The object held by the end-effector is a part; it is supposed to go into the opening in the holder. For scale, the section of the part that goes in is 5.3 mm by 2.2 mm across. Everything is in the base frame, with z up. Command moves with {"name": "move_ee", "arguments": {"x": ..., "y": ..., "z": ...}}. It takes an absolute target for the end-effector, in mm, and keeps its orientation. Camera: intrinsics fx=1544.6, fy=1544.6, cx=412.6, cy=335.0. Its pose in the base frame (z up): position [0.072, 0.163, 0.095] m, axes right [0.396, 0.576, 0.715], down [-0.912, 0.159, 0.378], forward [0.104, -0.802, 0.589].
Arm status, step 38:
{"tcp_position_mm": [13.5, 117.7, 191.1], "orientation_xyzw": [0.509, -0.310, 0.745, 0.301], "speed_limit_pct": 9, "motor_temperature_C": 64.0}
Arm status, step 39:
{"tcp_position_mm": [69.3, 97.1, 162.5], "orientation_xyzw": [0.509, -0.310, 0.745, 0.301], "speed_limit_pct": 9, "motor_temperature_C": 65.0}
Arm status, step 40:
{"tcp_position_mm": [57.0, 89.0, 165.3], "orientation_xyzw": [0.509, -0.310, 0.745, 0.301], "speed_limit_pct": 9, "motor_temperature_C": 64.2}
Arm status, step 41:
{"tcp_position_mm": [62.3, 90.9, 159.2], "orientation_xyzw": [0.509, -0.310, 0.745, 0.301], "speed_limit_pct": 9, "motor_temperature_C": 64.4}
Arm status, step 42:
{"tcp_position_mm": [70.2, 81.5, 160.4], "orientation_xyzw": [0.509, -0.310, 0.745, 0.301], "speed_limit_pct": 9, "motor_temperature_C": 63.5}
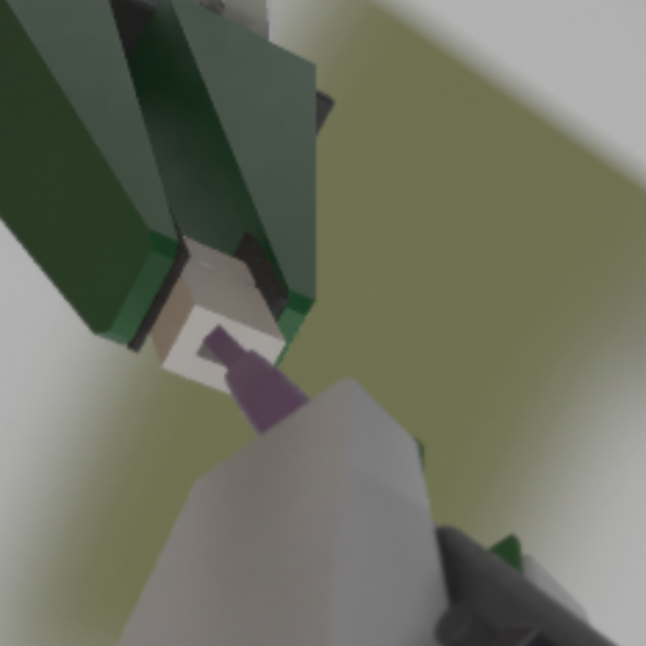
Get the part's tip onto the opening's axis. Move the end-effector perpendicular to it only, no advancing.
{"name": "move_ee", "arguments": {"x": 66.3, "y": 80.7, "z": 164.8}}
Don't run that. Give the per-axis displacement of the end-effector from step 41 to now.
[7.9, -9.4, 1.2]
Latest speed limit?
9%
